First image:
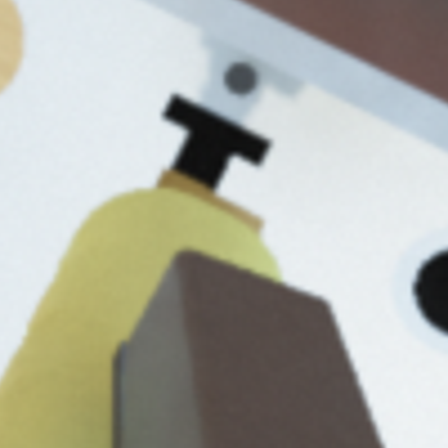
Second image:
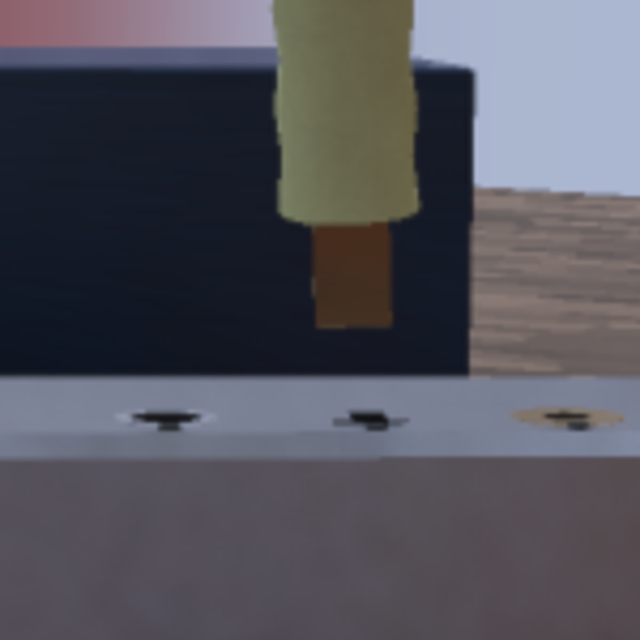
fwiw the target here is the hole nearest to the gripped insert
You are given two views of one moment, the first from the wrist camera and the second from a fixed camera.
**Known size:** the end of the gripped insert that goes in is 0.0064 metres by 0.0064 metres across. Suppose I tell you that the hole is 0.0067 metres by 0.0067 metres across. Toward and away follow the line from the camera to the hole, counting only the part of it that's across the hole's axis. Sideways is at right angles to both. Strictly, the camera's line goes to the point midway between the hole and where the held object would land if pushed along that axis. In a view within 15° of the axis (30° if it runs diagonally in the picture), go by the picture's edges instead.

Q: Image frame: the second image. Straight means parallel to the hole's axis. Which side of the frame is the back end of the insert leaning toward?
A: Left
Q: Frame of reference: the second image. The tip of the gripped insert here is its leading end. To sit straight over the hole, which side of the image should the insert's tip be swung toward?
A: Left
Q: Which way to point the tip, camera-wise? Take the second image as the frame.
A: Toward the camera.
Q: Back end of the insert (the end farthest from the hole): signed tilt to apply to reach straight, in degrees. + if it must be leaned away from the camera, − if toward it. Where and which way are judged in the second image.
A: 10°
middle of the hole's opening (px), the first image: (201, 161)
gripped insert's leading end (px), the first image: (189, 237)
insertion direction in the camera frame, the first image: [0.28, -0.35, 0.89]
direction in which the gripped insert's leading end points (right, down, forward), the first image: [0.16, -0.24, 0.96]
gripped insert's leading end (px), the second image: (352, 316)
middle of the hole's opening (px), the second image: (368, 417)
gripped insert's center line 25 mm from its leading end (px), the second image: (343, 33)
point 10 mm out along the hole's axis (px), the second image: (371, 302)
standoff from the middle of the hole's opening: 8.8 mm
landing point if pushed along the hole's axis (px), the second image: (350, 417)
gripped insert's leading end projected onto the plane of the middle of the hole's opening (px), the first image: (225, 173)
